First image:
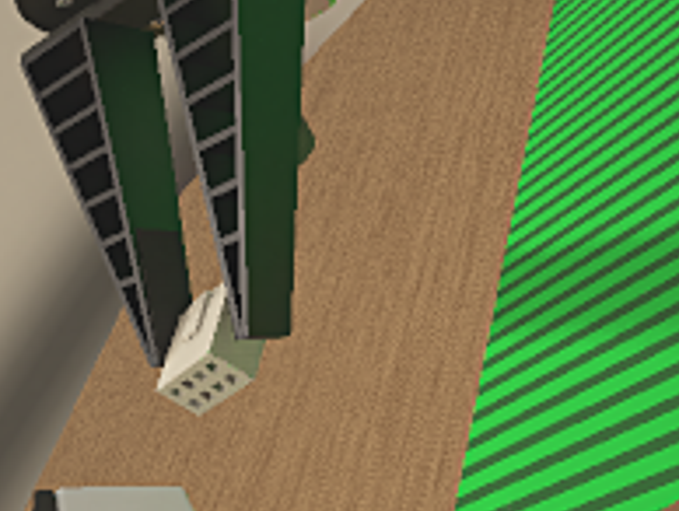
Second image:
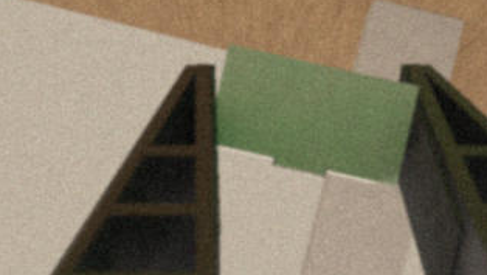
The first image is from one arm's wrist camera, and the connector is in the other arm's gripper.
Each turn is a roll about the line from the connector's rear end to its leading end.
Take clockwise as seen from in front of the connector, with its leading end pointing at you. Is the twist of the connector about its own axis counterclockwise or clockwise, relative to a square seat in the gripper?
counterclockwise
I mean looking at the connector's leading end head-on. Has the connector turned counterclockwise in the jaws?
yes
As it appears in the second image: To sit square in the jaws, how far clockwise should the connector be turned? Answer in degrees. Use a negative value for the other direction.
-13
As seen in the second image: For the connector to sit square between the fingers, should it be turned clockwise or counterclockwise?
counterclockwise
